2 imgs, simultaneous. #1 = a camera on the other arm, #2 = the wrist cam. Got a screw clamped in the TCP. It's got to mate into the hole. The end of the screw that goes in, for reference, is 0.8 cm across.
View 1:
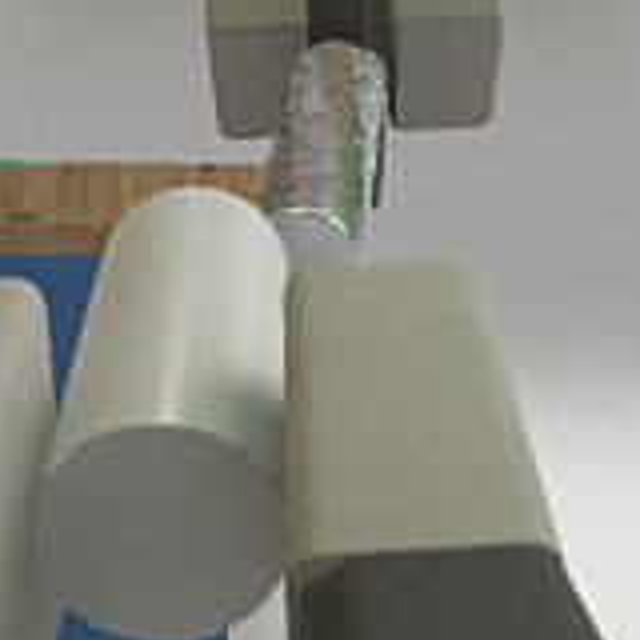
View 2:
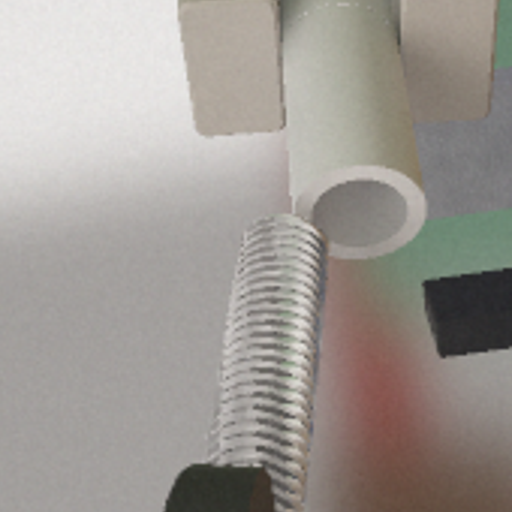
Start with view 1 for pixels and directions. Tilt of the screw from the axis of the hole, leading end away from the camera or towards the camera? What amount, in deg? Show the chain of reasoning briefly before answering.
Leading end at [300, 263]
50 mm back along its center line: [354, 10]
If it were straight, that would be at [292, 68]
The difference has a component of 62.5 px towards the camera
At about 10.25 px/mm, that's 62.5 / 10.25 = 6.1 mm
Its back end leans asin(6.1 / 50) = 7° that way, so its leading end points away from the camera
Answer: away, 7°
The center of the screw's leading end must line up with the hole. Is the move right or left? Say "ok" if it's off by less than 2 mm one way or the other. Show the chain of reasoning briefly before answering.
Leading end at [300, 263], hole at [194, 274]
Gap along the axis ≈ 2.6 mm
Pushed straight in, it lands at [300, 278]
Its miss has a component of 106.0 px right
Scale that way ≈ 15.63 px/mm
Offset = 106.0 / 15.63 = 6.8 mm
Answer: left
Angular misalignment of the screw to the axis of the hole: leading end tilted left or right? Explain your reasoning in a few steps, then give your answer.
Leading end at [300, 263]
50 mm back along its center line: [354, 10]
If it were straight, that would be at [292, 68]
The difference has a component of 58.6 px right
At about 10.54 px/mm, that's 58.6 / 10.54 = 5.6 mm
Its back end leans asin(5.6 / 50) = 6° that way, so its leading end points left
Answer: left
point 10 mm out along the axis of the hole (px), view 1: [201, 220]
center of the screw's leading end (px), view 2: [285, 245]
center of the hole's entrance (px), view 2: [359, 214]
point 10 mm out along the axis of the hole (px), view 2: [369, 299]
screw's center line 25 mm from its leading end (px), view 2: [255, 468]
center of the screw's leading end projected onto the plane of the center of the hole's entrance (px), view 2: [284, 223]
